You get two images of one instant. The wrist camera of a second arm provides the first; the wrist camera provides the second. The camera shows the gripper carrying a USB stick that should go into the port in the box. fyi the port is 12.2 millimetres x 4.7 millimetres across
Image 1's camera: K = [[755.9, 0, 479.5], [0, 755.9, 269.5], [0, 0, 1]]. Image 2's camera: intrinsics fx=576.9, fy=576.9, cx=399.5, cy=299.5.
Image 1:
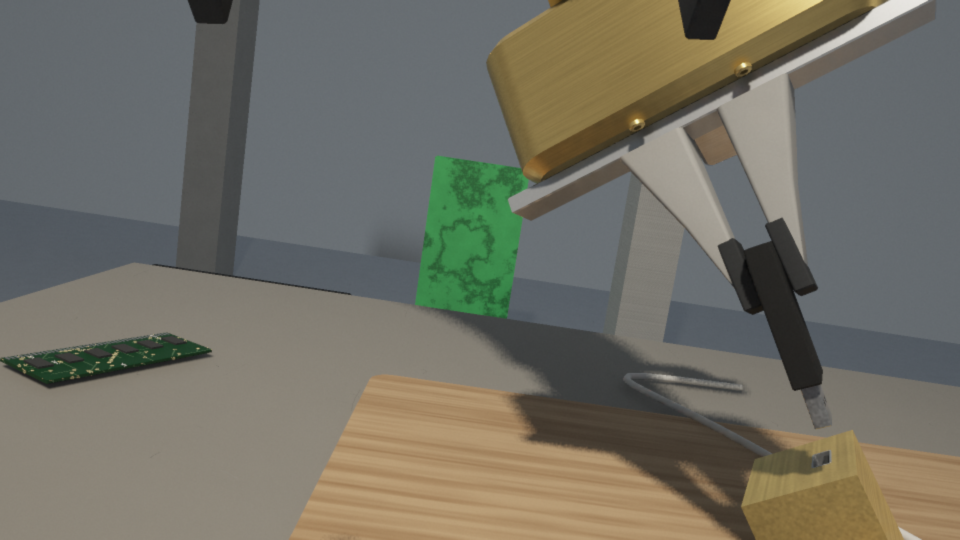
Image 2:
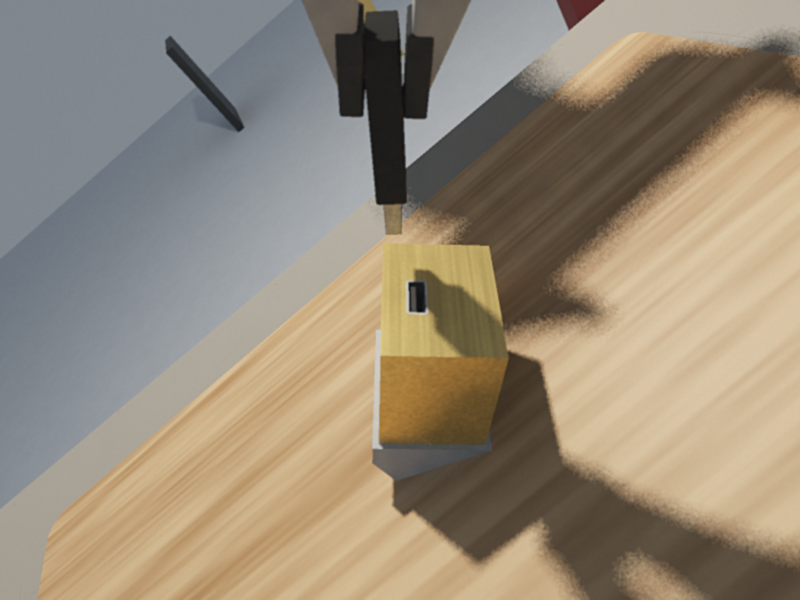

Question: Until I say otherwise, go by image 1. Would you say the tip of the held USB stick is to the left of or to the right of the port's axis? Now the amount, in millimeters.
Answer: 4.8 mm right
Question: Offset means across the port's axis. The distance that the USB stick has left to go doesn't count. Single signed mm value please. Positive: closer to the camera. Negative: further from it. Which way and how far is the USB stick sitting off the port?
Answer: 16.3
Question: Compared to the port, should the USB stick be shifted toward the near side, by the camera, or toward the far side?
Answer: Toward the far side, 16.3 mm.
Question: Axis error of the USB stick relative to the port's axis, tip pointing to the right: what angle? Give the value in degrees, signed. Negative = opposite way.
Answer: -5
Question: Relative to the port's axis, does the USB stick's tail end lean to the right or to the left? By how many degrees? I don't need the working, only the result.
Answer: 5° right
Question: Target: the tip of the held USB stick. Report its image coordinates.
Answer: (823, 422)
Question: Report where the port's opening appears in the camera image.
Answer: (821, 458)
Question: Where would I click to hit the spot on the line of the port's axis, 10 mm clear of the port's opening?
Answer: (807, 427)
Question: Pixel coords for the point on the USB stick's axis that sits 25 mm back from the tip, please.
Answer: (792, 337)
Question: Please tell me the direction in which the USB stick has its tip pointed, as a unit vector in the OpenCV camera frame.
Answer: [0.32, 0.95, -0.08]
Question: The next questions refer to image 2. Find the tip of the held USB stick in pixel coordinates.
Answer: (394, 221)
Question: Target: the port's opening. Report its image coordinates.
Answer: (416, 296)
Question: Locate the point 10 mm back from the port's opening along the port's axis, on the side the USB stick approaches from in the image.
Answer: (419, 270)
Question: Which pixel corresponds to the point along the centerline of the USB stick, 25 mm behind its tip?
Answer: (388, 141)
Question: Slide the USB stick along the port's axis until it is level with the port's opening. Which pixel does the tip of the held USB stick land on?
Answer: (392, 259)
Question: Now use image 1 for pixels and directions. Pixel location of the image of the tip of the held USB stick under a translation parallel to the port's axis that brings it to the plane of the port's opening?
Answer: (845, 469)
